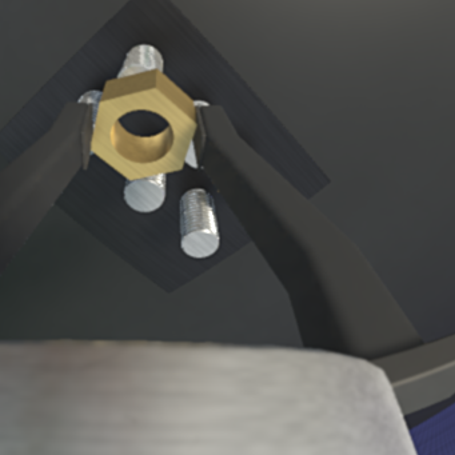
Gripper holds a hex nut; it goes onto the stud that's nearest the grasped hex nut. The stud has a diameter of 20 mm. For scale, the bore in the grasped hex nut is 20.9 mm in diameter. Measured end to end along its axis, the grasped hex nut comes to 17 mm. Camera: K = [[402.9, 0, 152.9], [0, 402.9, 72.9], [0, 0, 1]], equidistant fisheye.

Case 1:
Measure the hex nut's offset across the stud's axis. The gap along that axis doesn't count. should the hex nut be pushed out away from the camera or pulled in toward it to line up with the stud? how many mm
pulled in toward the camera, 1.0 mm
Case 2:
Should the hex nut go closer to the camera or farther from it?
Closer
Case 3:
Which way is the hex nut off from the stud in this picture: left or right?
right
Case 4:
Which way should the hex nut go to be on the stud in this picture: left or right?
left
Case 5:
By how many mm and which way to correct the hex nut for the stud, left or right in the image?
4.7 mm left
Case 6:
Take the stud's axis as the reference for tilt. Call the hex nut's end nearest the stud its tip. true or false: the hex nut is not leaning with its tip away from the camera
true
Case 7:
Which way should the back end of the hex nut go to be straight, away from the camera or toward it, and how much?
Toward the camera, 6 degrees.
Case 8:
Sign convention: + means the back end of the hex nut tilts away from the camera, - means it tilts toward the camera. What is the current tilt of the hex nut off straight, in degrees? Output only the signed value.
+6
